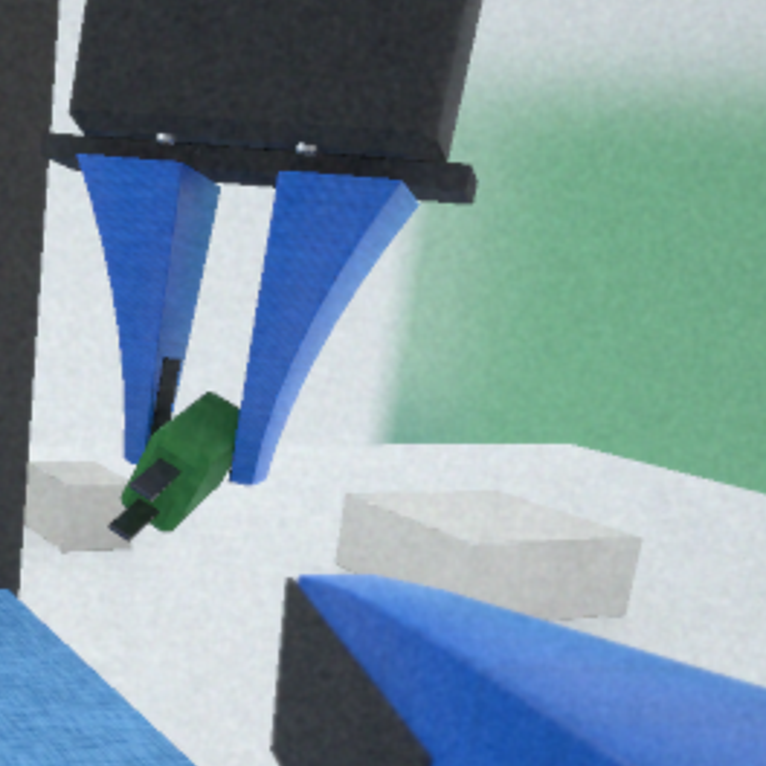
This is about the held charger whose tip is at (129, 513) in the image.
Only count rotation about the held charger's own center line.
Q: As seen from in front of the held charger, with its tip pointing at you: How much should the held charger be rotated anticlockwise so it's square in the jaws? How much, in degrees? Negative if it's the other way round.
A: 22.1
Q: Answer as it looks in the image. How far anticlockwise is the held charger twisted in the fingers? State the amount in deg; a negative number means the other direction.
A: -22.1
